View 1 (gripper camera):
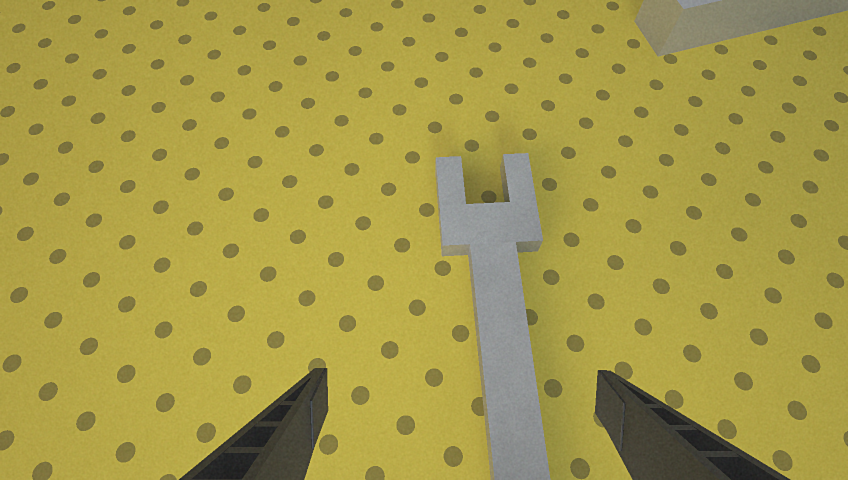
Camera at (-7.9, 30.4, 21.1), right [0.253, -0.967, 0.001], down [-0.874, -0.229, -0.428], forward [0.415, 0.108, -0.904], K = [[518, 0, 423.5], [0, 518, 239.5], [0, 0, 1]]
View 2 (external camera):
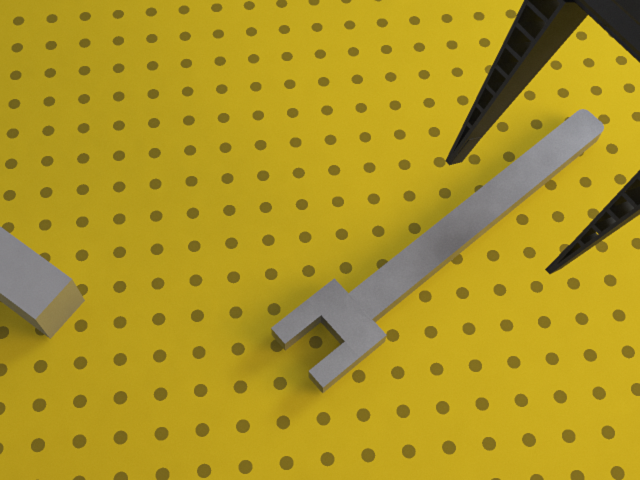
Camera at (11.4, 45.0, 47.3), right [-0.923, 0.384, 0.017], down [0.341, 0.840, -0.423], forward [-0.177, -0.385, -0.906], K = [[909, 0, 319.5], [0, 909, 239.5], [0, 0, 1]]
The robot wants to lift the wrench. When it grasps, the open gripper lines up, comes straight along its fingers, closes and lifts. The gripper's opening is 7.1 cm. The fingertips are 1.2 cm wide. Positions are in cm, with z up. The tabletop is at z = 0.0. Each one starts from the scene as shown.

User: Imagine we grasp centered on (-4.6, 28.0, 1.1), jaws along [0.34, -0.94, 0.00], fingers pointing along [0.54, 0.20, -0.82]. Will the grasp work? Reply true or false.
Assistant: true

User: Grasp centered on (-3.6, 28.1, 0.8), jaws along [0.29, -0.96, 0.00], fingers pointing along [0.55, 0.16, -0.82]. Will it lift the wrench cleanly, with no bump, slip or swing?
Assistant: Yes.

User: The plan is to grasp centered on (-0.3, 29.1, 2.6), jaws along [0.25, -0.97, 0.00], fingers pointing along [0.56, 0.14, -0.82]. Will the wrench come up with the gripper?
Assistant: No
